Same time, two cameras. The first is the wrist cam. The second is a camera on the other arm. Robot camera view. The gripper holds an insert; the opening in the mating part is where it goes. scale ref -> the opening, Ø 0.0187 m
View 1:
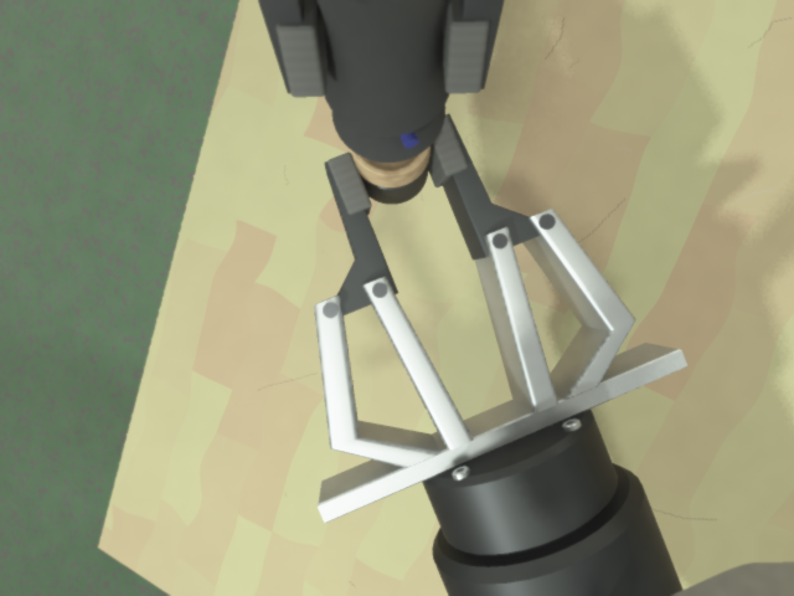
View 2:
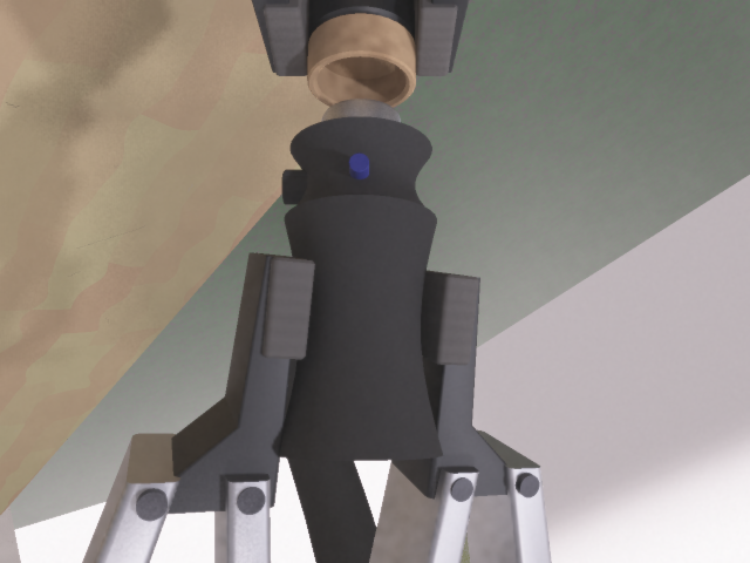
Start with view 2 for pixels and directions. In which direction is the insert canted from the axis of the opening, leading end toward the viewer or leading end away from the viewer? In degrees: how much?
0 degrees

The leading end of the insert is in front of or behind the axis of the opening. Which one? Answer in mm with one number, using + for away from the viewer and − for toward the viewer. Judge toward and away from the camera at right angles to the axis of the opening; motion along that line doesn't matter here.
0

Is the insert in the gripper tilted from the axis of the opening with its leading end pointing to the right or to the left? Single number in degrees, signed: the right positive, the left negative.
0
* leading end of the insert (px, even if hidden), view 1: (389, 124)
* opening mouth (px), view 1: (390, 137)
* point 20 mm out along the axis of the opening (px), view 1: (388, 99)
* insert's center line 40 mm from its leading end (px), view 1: (384, 27)
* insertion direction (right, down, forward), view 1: [0.01, 0.20, 0.98]
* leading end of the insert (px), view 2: (361, 118)
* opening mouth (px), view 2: (361, 86)
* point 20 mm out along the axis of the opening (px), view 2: (361, 174)
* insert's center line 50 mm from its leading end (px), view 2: (360, 361)
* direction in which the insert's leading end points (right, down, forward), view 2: [0.00, -0.97, 0.23]
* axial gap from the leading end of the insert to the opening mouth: 8 mm
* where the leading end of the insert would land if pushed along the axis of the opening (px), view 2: (361, 86)
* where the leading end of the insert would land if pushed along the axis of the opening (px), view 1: (390, 137)
